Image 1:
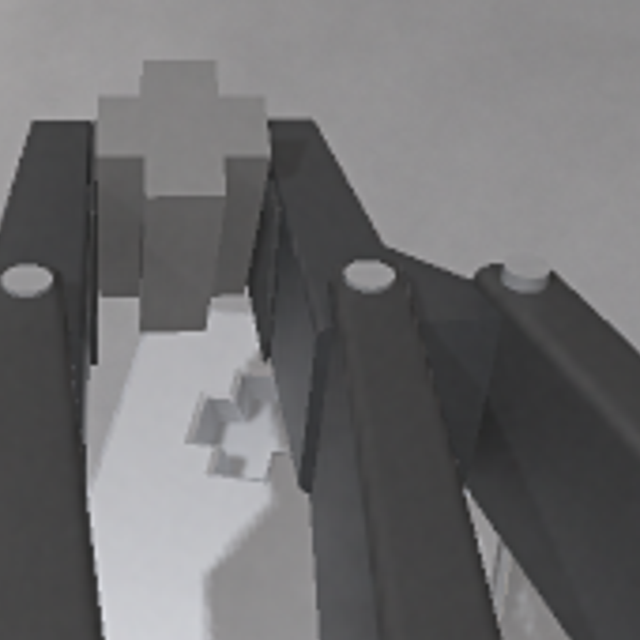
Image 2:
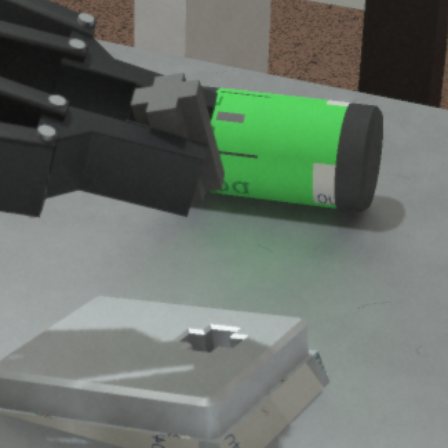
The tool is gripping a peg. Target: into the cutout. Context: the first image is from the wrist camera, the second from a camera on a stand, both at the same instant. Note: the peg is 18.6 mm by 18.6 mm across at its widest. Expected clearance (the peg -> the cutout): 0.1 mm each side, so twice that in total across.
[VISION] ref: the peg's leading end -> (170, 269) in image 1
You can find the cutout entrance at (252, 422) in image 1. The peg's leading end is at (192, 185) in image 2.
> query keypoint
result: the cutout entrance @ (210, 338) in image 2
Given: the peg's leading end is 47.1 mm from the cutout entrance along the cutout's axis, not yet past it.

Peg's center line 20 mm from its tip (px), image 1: (177, 182)
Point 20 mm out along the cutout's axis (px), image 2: (205, 275)
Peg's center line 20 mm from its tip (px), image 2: (175, 126)
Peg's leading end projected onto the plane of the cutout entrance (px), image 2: (205, 337)
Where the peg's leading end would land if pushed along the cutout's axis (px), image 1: (247, 432)

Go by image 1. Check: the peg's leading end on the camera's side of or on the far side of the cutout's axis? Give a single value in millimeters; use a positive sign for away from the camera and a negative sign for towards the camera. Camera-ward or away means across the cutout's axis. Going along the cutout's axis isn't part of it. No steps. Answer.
-1.3

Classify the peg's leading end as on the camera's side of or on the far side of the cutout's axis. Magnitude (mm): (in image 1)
1.3 mm to the camera's side

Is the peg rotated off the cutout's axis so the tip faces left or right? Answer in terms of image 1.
Left

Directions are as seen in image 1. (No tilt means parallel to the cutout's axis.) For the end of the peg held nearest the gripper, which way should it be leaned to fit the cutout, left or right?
left

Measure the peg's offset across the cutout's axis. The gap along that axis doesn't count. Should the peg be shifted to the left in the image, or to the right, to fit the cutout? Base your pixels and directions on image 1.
It should be shifted to the right.

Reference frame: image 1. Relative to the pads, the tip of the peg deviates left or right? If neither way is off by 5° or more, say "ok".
ok

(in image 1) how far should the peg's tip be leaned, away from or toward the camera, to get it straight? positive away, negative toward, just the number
-12°

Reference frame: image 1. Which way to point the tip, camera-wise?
Toward the camera.

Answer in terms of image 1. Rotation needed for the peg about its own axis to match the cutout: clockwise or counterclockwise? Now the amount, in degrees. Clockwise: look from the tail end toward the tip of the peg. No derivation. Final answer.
18° clockwise
